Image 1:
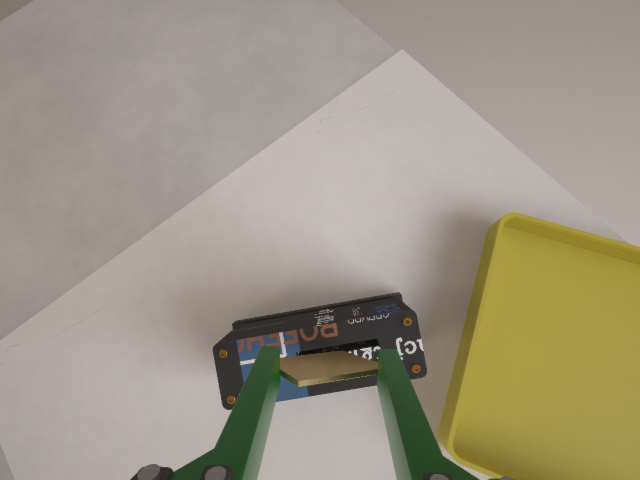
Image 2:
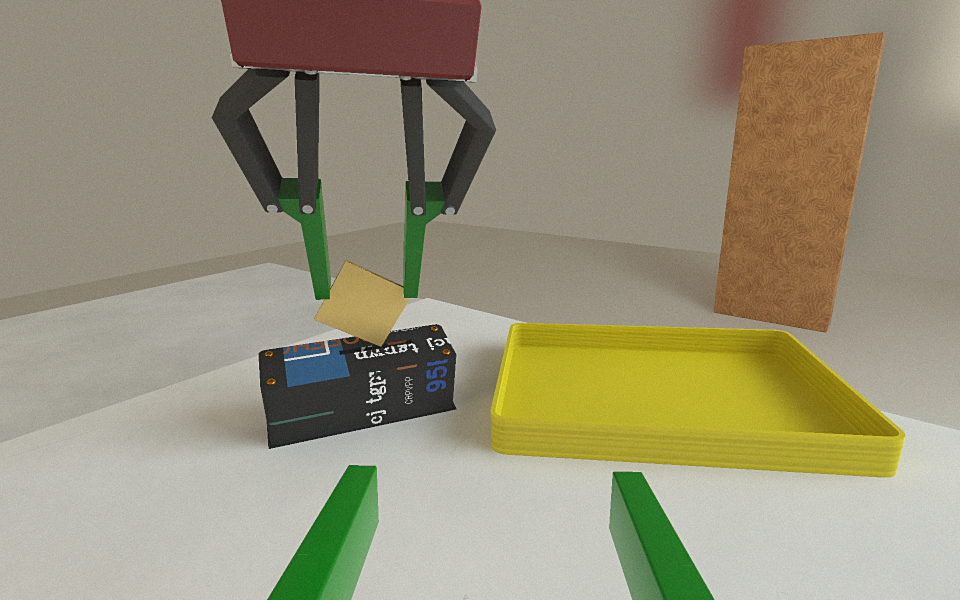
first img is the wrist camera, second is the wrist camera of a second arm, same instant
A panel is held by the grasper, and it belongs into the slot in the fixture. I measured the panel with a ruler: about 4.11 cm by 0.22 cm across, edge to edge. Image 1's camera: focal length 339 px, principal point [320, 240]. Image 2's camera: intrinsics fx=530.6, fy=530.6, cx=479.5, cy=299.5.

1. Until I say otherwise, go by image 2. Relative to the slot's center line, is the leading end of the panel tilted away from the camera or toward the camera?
Toward

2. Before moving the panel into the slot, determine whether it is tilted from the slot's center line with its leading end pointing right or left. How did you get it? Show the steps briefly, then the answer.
Leading end at [348, 332]
30 mm back along its center line: [372, 290]
If it were straight, that would be at [345, 287]
The difference has a component of 27.3 px right
At about 1.88 px/mm, that's 27.3 / 1.88 = 14.5 mm
Its back end leans asin(14.5 / 30) = 29° that way, so its leading end points left
Answer: Left

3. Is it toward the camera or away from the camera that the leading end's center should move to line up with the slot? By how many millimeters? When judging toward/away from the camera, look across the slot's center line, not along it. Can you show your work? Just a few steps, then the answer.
Image 2: leading end at [348, 332], slot at [376, 346]
Image 1: leading end at [305, 357], slot at [337, 349]
Let g be the gap along the axis, d the offset away from image 2's camera, and s the offset to the right in image 2
s ≈ -15.6 mm
In image 2 it looks 8.7 mm out along the axis: 0.79 g + 0.61 d + 0.02 s = 8.7
In image 1 it looks 3.2 mm out along the axis: 0.3 g - 0.96 d + 0.02 s = 3.2
Solving: g = 11.5 mm, d = -0.1 mm
Answer: Away, 0.1 mm

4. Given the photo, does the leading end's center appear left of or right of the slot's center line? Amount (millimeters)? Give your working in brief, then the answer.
Leading end at [348, 332], slot at [376, 346]
Gap along the axis ≈ 11.4 mm
Pushed straight in, it lands at [349, 348]
Its miss has a component of 27.4 px left
Scale that way ≈ 1.76 px/mm
Offset = 27.4 / 1.76 = 15.6 mm
Answer: Left, 15.6 mm

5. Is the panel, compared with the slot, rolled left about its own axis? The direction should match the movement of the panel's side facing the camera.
Yes
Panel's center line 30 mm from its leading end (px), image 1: [335, 370]
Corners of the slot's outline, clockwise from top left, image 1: [296, 352], [377, 338], [379, 345], [297, 359]
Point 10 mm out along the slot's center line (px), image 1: [337, 355]
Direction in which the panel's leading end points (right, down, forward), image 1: [-0.45, 0.12, 0.89]
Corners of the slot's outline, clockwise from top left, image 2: [338, 350], [411, 339], [413, 343], [339, 354]
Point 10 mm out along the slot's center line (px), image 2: [376, 333]
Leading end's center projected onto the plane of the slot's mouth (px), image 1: [307, 349]

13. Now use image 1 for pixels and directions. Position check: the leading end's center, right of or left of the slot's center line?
Left

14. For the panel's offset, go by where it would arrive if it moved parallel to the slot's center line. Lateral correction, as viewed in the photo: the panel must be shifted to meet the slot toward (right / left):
Right
